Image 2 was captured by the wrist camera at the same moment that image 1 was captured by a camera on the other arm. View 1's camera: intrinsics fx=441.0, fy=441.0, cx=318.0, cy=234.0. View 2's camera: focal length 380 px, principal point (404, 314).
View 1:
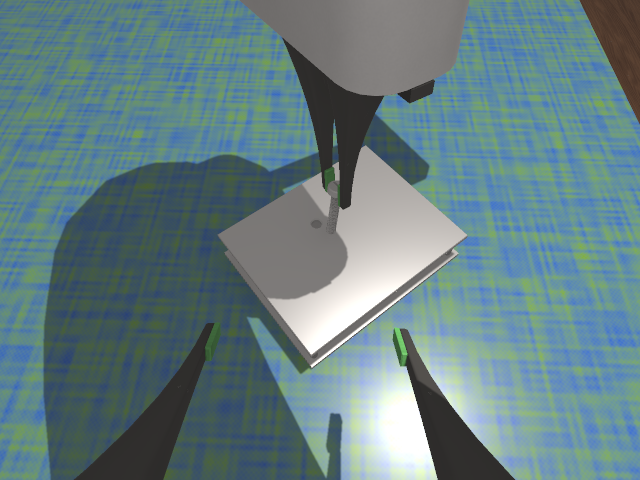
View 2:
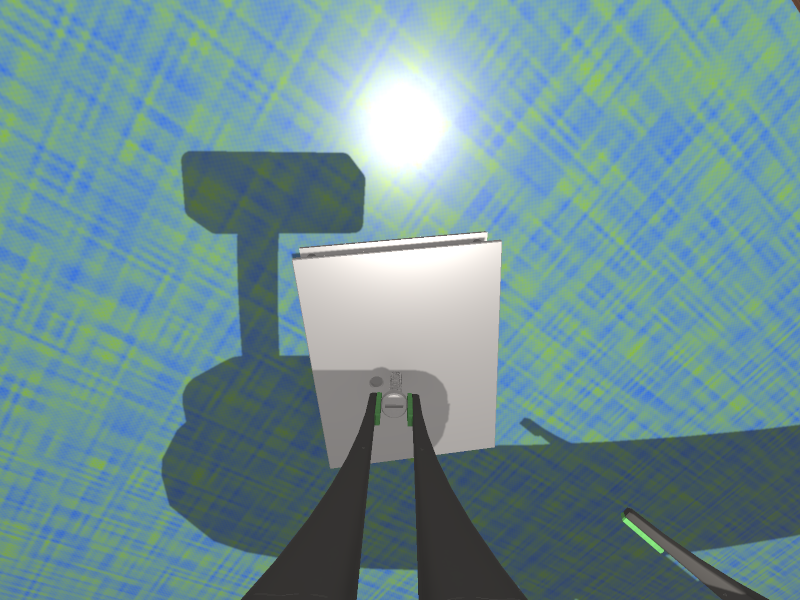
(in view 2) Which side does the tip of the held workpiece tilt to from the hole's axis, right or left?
Right

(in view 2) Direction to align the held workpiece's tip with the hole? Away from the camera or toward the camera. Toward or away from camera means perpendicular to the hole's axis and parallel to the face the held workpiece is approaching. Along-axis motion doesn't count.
Away

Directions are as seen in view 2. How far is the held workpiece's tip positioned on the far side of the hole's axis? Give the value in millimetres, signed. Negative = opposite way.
-3

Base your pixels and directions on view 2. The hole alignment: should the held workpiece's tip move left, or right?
Left

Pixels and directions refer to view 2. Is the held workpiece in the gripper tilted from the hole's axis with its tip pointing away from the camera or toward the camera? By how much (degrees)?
Away, 12°

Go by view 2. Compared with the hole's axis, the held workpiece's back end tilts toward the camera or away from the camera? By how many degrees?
Toward, 12°
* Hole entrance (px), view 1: (316, 223)
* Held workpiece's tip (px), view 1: (330, 231)
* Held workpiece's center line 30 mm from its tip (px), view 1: (336, 194)
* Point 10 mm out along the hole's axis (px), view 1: (316, 214)
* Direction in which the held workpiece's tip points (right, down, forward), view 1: [-0.09, 0.69, 0.72]
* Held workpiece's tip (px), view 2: (396, 375)
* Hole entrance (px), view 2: (376, 382)
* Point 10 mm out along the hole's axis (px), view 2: (377, 393)
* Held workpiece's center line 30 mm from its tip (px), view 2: (394, 399)
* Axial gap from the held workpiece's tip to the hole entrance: 1 mm
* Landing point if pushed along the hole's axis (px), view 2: (396, 375)
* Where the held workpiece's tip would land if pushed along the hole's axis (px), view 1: (330, 231)

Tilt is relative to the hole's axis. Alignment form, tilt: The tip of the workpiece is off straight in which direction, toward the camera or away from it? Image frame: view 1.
The tip is off straight by 12° toward the camera.

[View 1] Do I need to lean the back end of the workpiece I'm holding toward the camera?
Yes.
